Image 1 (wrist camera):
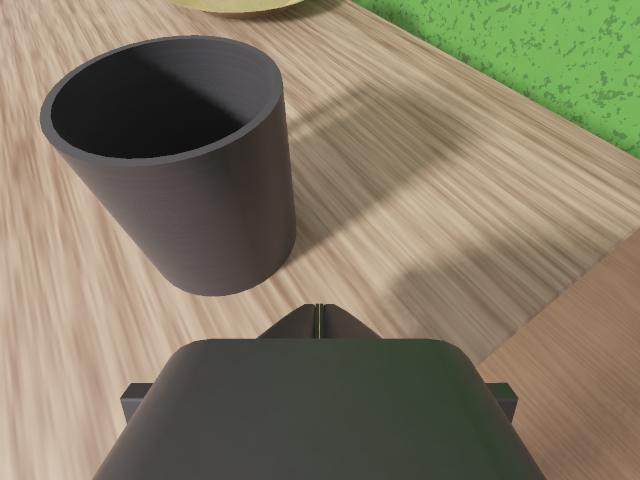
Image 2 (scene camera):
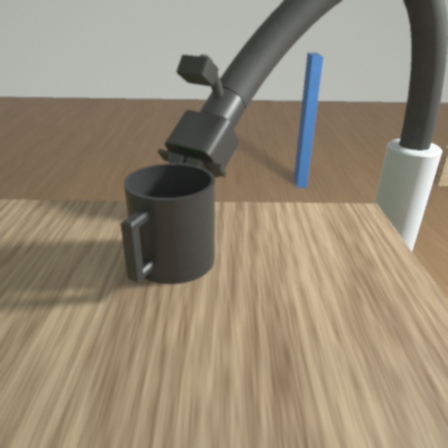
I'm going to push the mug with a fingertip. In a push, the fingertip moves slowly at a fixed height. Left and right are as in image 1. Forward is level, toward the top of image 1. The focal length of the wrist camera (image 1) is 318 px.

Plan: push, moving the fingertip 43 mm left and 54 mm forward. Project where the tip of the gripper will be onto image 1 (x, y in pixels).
(235, 211)

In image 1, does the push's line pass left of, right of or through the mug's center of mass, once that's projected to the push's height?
Through it

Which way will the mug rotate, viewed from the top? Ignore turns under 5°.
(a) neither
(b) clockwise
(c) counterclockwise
a

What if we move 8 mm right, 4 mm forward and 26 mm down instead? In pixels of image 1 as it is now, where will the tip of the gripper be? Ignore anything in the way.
(335, 325)

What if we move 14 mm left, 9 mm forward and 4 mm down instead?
(287, 296)

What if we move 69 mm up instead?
(319, 201)

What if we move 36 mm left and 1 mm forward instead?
(232, 311)

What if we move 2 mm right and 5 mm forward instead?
(324, 301)
